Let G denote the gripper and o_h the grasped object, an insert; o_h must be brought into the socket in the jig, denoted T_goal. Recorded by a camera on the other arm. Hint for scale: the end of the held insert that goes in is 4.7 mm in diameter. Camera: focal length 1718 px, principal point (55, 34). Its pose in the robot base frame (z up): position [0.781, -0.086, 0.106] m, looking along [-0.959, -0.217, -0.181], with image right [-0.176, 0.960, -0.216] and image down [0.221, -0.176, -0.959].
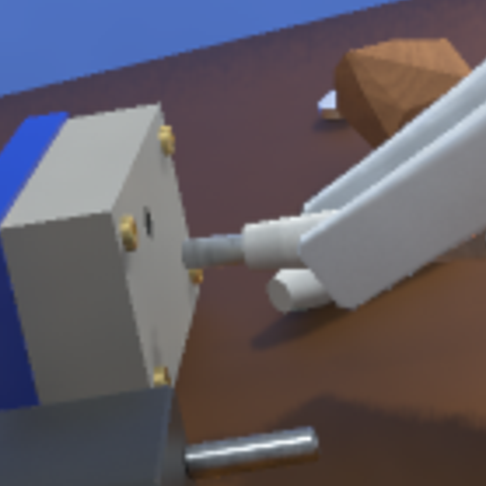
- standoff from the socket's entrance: 5 mm
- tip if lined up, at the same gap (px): (179, 218)
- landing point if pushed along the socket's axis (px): (154, 259)
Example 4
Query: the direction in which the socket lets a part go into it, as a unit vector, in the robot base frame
[0.00, -1.00, 0.00]
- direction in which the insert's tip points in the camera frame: [-0.92, 0.15, 0.36]
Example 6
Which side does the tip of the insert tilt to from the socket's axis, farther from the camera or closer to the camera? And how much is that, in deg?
Unclear from this view: somewhere between 13.0 deg closer and 15.0 deg farther. I'd look again from closer, or from another side.
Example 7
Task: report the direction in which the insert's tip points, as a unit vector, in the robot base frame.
[-0.15, -0.99, -0.01]
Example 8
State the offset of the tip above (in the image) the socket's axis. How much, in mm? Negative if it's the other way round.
-6
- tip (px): (185, 255)
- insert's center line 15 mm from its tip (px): (278, 245)
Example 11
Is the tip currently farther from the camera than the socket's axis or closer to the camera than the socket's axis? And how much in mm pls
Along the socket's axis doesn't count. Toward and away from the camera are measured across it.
Unclear from this view: probably between 5 mm closer and 8 mm farther. A closer look or another angle would help.
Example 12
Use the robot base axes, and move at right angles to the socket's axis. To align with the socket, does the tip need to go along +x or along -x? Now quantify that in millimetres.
-x, 2 mm
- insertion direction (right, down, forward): [-0.96, 0.18, 0.22]
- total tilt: 8.5 deg
